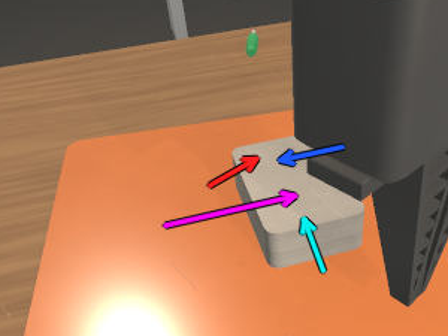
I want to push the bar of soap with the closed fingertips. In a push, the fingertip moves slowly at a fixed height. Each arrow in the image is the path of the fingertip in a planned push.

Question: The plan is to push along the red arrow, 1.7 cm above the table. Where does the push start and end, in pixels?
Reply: From [210, 185] to [256, 158]

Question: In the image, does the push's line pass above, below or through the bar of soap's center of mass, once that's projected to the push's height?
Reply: Above it

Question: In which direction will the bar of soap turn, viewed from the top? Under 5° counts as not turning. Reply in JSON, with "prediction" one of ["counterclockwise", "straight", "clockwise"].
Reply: {"prediction": "clockwise"}
